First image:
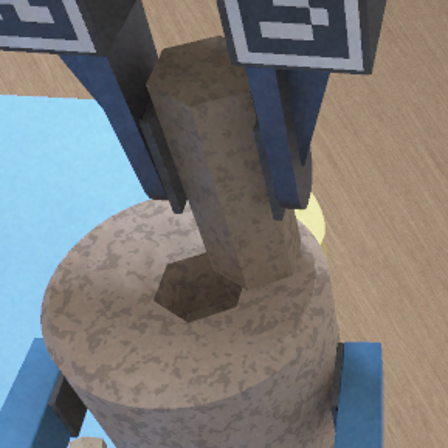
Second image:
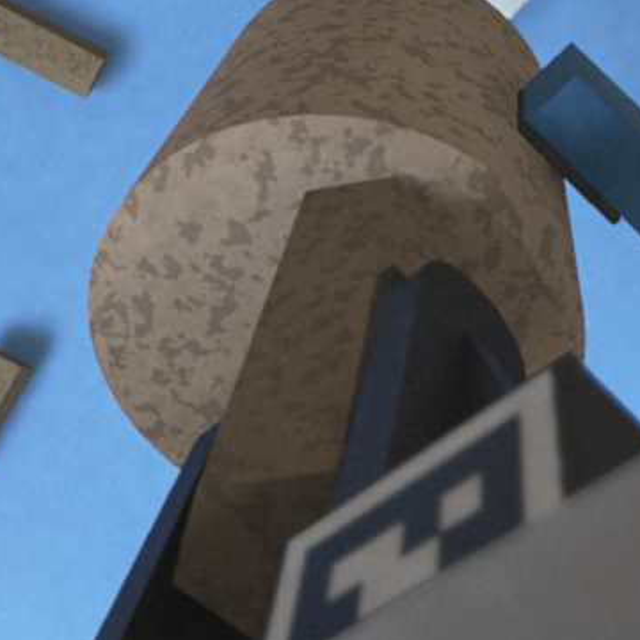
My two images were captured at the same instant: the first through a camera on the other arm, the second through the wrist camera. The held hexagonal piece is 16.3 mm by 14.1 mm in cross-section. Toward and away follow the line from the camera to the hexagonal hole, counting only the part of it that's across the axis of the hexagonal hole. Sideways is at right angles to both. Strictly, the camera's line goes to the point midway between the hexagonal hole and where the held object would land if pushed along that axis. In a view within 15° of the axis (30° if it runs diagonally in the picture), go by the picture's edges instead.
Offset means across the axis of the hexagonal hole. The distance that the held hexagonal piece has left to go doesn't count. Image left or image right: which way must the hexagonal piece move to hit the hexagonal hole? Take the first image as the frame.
Image left
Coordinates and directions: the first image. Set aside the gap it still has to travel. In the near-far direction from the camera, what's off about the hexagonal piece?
It's too far from the camera.
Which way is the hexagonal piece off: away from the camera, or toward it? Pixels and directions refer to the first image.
away
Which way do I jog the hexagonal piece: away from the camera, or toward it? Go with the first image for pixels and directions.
toward
